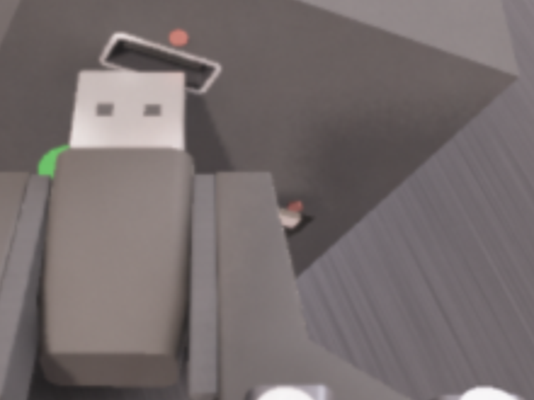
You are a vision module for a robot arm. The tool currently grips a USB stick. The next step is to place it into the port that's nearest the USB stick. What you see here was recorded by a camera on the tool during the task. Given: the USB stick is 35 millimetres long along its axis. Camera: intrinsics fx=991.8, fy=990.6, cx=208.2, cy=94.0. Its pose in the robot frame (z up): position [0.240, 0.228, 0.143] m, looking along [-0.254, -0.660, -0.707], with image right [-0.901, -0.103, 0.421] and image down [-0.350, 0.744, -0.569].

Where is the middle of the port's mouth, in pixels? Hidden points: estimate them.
[160, 64]
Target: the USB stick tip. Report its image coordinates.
[133, 83]
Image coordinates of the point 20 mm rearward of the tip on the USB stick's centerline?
[121, 232]
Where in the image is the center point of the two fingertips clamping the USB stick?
[124, 205]
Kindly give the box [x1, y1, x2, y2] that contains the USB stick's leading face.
[79, 70, 185, 96]
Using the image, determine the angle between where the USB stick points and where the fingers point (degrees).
19.6
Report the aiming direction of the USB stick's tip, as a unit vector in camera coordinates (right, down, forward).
[0.01, -0.78, 0.63]
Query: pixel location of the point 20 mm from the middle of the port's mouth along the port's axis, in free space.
[152, 209]
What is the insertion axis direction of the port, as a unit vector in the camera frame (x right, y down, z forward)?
[0.01, -0.78, 0.63]
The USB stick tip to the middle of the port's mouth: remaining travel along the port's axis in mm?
2.4 mm
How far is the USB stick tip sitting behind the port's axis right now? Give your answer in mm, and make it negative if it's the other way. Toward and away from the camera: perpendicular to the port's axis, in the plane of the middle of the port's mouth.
0.9
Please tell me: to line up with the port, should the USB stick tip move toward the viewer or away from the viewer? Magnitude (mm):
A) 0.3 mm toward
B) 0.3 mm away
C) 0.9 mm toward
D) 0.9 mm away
C
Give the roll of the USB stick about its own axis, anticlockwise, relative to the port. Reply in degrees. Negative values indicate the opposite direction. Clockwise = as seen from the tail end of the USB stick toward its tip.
24.9
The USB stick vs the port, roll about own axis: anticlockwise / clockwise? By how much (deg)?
24.9° anticlockwise
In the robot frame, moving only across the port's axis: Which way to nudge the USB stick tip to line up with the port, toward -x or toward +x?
-x
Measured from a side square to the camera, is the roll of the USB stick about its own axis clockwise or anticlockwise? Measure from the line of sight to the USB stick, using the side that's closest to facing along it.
Anticlockwise
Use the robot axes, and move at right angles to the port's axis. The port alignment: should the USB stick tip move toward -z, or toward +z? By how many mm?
1.9 mm +z
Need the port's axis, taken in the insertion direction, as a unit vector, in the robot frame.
[0.10, -1.00, 0.00]
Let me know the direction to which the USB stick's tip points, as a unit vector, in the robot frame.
[0.10, -1.00, 0.00]
